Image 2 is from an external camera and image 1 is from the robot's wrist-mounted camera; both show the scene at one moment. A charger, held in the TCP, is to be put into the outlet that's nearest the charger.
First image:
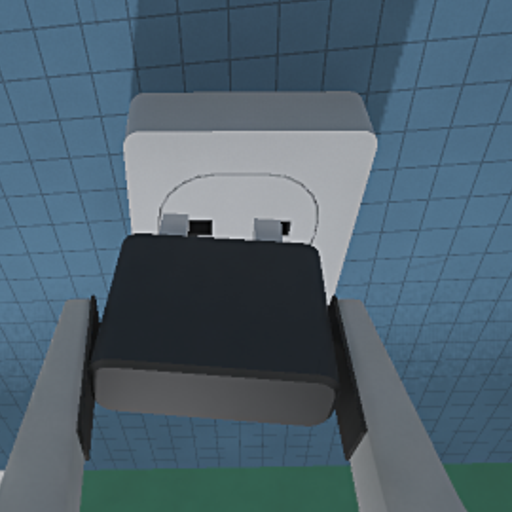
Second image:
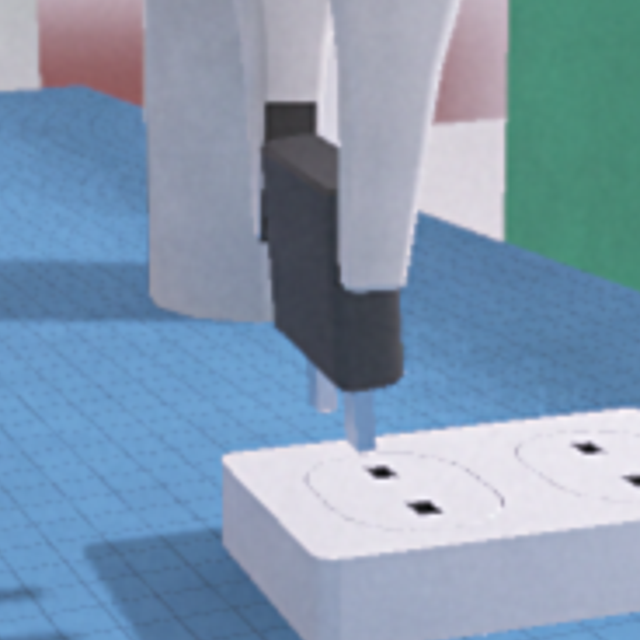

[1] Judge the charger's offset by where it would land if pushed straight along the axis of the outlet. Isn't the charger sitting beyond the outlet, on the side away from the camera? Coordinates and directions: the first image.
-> No

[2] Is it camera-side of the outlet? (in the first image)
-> Yes.

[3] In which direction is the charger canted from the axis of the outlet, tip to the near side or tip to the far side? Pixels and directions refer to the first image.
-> far side

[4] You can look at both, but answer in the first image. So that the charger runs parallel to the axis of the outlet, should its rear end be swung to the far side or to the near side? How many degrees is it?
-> far side, 6°

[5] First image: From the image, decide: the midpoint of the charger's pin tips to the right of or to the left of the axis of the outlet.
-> left

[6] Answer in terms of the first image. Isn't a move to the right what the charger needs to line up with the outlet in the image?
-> Yes

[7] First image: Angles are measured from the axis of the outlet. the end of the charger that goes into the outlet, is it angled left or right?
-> right

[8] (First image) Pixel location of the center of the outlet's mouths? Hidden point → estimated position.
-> (237, 228)

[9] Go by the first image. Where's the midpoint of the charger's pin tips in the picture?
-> (221, 222)

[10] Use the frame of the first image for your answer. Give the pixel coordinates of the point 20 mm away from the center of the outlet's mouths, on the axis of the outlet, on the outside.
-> (240, 277)

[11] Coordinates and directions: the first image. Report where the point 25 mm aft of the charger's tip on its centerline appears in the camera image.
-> (217, 288)

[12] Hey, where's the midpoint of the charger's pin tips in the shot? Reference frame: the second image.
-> (341, 426)

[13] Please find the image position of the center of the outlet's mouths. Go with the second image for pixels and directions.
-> (402, 489)

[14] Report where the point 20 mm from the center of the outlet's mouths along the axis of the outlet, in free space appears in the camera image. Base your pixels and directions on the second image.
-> (403, 396)

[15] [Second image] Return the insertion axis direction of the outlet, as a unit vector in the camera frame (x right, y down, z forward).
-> [0.02, 0.97, 0.22]

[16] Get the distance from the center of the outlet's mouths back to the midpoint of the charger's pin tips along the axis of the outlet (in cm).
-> 1.69 cm

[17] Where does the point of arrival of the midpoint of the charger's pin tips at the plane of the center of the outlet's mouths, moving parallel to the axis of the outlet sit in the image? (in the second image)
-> (341, 507)

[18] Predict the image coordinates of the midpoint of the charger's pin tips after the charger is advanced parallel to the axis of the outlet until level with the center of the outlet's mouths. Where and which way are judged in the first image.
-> (219, 181)
